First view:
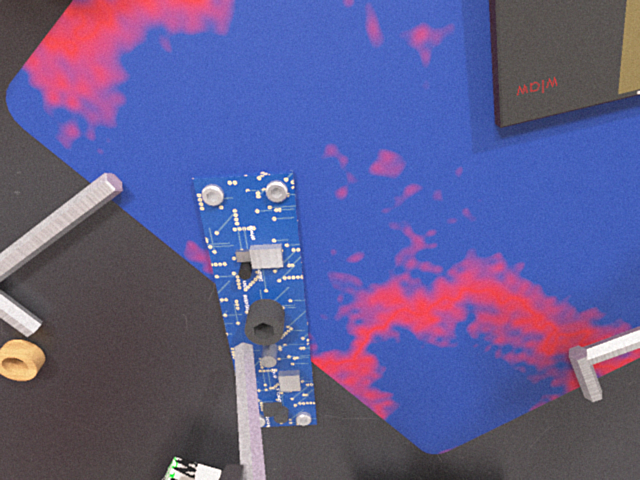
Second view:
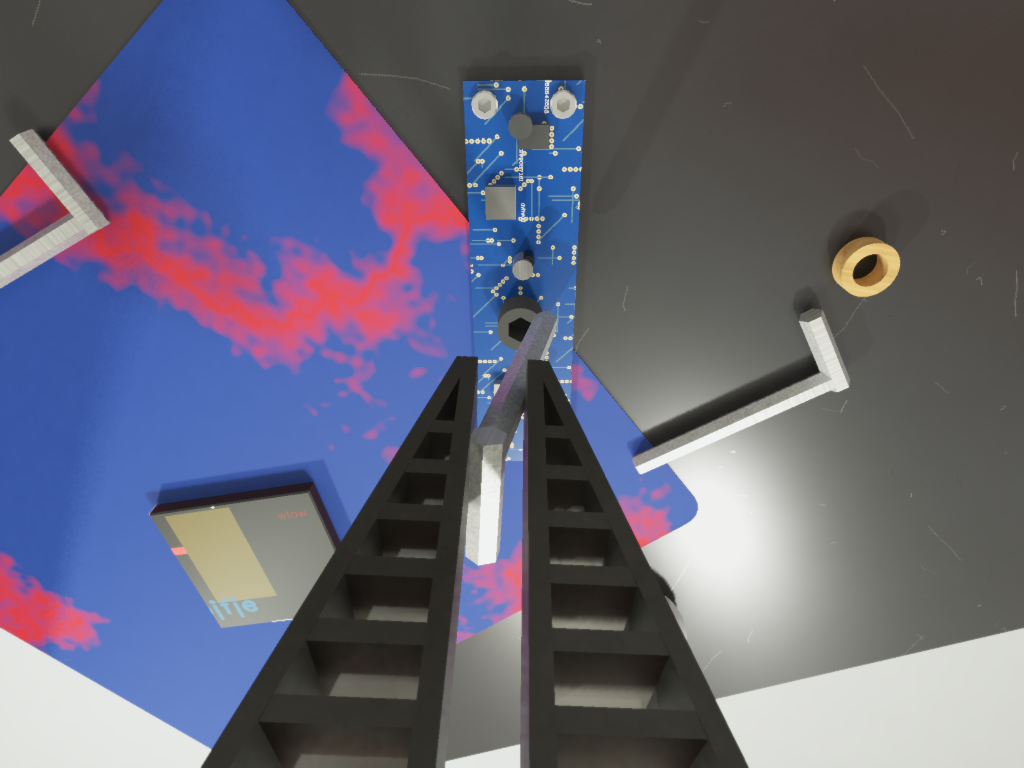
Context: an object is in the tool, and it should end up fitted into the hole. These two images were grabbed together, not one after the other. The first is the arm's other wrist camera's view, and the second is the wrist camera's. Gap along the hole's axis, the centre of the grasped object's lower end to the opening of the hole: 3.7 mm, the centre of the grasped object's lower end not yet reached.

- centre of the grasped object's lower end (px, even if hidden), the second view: (546, 321)
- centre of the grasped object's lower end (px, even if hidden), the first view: (243, 348)
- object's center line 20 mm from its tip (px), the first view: (247, 395)
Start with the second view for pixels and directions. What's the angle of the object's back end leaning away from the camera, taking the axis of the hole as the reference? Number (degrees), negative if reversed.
-4
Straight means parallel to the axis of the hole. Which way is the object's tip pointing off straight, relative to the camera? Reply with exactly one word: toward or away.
away
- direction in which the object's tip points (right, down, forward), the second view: [0.20, -0.44, 0.88]
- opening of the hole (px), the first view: (263, 331)
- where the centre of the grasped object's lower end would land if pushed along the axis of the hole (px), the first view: (245, 341)
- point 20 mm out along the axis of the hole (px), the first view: (257, 374)
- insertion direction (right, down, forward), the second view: [0.02, -0.50, 0.87]
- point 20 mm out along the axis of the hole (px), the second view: (519, 361)
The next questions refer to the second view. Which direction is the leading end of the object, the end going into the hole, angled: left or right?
right
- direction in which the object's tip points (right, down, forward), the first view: [-0.20, -0.54, 0.82]
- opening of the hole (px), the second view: (520, 329)
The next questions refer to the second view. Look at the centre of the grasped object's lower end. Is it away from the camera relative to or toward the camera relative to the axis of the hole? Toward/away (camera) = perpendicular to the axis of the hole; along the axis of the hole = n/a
toward
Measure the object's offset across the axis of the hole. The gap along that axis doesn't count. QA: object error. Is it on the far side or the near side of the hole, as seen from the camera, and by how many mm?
Near side, 4 mm
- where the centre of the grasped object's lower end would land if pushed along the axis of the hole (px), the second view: (545, 316)
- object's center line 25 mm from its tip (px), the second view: (530, 356)
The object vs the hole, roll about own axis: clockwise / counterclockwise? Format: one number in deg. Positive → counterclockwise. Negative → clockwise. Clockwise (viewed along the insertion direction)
-3
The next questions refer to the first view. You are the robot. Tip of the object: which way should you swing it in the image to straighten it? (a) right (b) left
a
